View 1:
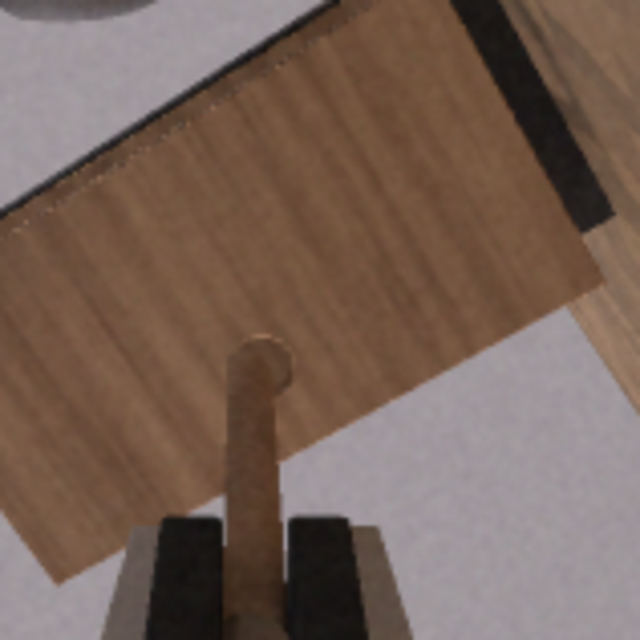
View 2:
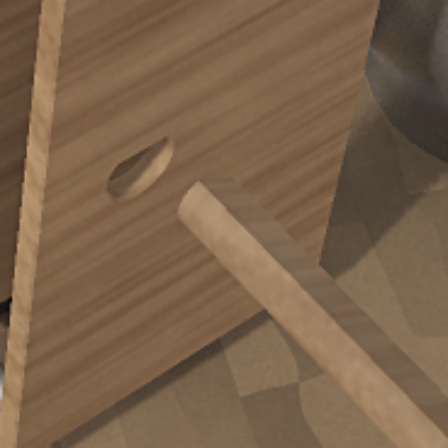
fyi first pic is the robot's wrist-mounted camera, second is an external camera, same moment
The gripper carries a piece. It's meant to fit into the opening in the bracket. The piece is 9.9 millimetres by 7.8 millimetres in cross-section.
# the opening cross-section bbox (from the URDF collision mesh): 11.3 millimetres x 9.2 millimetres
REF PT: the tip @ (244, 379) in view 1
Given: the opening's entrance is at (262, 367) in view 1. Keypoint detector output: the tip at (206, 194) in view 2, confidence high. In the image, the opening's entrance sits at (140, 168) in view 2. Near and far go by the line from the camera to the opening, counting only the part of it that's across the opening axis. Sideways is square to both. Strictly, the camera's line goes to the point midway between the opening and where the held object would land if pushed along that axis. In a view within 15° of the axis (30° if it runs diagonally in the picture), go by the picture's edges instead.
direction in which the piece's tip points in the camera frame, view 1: [0.04, -0.34, 0.94]
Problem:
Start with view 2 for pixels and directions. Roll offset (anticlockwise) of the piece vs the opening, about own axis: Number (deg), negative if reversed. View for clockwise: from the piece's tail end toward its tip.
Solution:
-31.2
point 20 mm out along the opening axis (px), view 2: (232, 260)
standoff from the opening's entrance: 10.0 mm
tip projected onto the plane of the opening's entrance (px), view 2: (160, 149)
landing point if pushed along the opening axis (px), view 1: (244, 358)
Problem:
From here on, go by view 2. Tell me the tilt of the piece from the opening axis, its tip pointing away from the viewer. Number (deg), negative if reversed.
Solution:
0.6
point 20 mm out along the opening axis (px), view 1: (263, 411)
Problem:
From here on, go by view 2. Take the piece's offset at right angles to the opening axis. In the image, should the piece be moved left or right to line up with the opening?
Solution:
Left
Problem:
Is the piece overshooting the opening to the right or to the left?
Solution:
right
